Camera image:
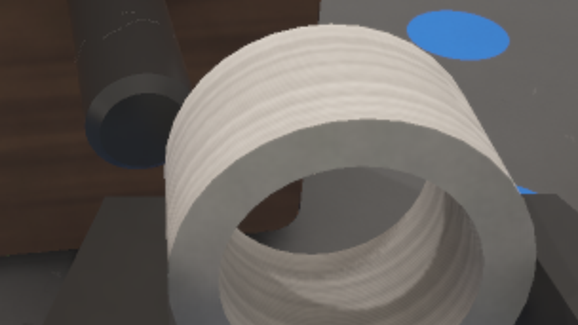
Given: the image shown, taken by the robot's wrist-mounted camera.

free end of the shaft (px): x=144, y=130
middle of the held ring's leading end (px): x=319, y=164
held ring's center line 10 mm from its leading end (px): x=335, y=225
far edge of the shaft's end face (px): x=157, y=163
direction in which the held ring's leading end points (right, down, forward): [0.00, -0.48, 0.88]
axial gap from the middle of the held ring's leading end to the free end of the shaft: 7.7 mm
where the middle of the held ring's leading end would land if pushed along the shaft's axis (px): x=298, y=119
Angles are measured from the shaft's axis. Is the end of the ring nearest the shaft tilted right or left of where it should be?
right
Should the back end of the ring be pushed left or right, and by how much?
Right, 6°
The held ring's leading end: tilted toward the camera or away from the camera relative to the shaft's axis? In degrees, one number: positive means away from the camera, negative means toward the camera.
7
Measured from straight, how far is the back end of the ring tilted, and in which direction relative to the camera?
7°, toward the camera
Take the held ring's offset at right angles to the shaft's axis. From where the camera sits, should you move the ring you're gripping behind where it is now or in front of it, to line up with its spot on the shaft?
In front
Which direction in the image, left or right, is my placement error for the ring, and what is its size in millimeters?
Right, 15.0 mm
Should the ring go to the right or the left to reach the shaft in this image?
The left
